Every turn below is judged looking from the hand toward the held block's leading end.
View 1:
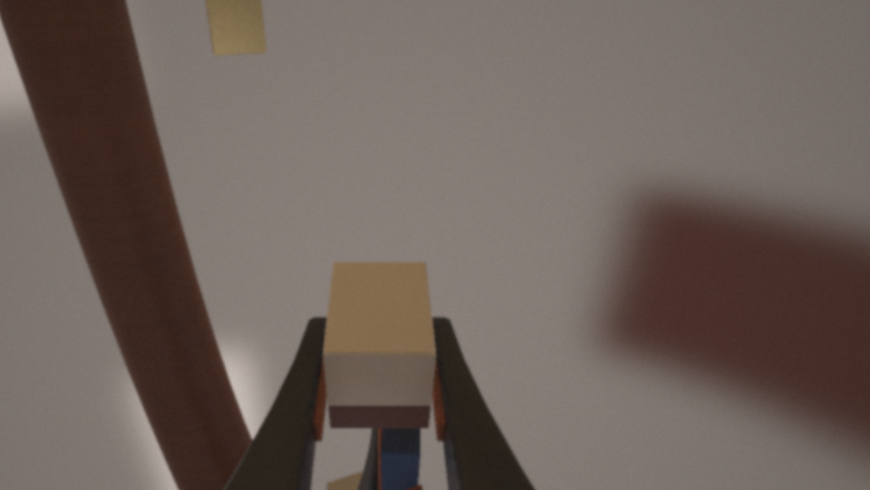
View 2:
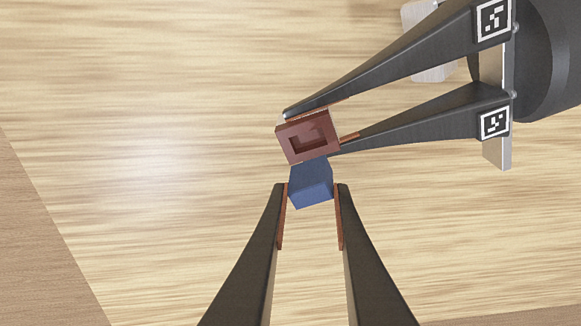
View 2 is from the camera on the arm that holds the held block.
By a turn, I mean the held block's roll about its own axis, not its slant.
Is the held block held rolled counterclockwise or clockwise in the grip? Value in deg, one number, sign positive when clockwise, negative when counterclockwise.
-23.6
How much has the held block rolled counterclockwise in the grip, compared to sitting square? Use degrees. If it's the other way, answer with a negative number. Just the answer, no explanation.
23.6
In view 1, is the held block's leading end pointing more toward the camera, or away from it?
toward
